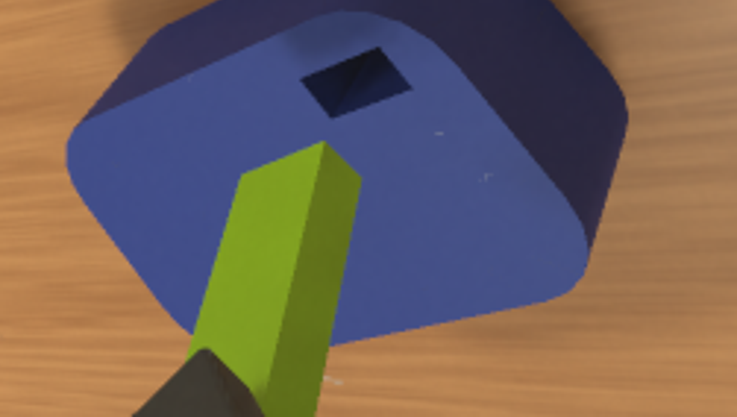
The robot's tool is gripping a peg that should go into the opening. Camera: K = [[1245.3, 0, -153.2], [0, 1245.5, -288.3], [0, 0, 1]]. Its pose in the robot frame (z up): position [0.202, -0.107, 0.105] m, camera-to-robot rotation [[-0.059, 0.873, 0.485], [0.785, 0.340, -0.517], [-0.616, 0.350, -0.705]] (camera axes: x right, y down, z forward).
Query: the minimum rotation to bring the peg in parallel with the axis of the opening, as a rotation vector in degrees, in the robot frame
[11, -2, 0]
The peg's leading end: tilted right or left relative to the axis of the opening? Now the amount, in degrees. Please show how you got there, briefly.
Leading end at (300, 173)
20 mm back along its center line: (256, 350)
If it were straight, that would be at (214, 320)
The difference has a component of 51.8 px right
At about 13.71 px/mm, that's 51.8 / 13.71 = 3.8 mm
Its back end leans asin(3.8 / 20) = 11° that way, so its leading end points left
Answer: 11° left
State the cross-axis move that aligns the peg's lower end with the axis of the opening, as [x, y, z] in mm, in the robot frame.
[0.1, 0.1, 0.0]
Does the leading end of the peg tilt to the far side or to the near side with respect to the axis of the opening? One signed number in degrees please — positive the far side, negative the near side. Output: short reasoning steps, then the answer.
If it were straight, the peg would be seen about 45° from end-on
It's seen about 47° from end-on
Its back end leans 47 - 45 = 2° to the far side, so its leading end points to the near side
Answer: -2
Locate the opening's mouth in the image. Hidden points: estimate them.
(354, 83)
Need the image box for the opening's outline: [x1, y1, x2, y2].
[299, 46, 413, 119]
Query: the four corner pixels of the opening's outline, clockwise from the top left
(299, 79), (378, 46), (413, 88), (331, 119)
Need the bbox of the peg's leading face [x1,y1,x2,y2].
[248, 142, 356, 203]
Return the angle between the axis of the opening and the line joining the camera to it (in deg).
41
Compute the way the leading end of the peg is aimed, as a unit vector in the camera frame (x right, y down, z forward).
[0.46, -0.44, 0.77]
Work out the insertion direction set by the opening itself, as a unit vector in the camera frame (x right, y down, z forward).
[0.62, -0.35, 0.71]
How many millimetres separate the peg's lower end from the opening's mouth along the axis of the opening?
15.3 mm
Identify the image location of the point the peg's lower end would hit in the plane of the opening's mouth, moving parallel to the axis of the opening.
(354, 82)
